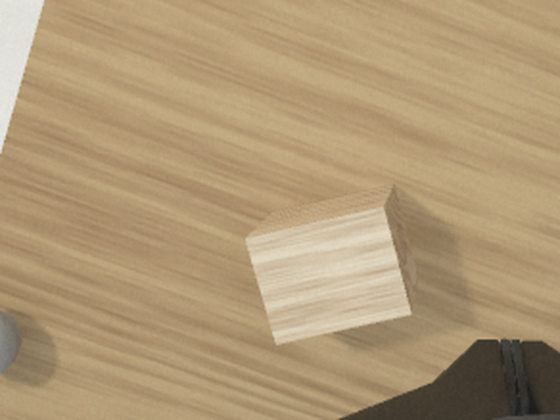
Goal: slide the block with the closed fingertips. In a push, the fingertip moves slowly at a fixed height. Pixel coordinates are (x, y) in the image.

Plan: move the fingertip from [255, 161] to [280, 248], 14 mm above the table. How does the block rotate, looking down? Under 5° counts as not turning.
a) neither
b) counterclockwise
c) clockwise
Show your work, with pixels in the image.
In the image, it goes mostly down.
The center of mass is at [338, 259]. Projected to the push's height, it's at [341, 254].
The push's line passes left of the center of mass.
Pushing down, left of the center of mass, turns it counterclockwise.
Answer: b
